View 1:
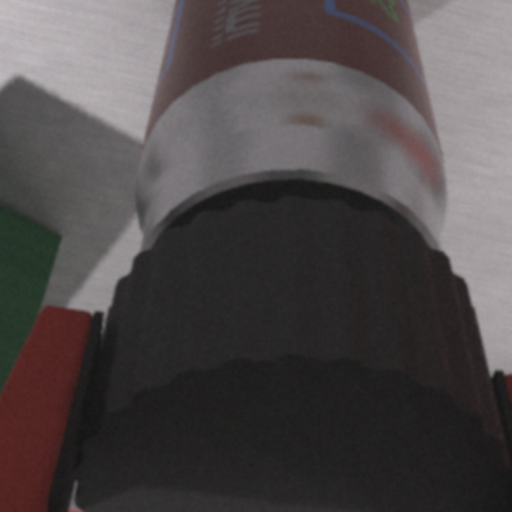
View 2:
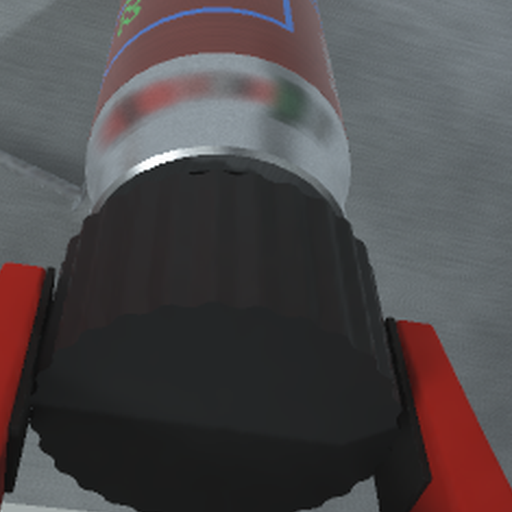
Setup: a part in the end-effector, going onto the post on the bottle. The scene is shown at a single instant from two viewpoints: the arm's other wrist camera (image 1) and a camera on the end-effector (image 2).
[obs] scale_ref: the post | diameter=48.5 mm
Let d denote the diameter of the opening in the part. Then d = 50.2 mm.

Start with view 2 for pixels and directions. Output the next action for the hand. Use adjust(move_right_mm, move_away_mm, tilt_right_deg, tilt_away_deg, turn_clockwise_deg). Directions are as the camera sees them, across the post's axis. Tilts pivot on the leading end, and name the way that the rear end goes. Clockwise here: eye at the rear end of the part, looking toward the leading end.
adjust(0.0, -0.2, 0, 0, 0)
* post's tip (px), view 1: [290, 298]
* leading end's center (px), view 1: [290, 340]
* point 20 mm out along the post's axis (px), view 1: [290, 401]
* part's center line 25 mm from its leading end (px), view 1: [292, 489]
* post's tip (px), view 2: [216, 255]
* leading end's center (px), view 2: [216, 292]
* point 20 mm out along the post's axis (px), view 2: [216, 342]
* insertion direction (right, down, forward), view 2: [0.02, -0.60, 0.80]
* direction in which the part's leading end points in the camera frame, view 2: [0.03, -0.60, 0.80]
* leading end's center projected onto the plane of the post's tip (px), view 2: [216, 256]
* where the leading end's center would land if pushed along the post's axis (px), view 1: [291, 297]
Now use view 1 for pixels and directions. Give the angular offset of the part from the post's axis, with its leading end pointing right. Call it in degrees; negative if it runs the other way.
-0.4
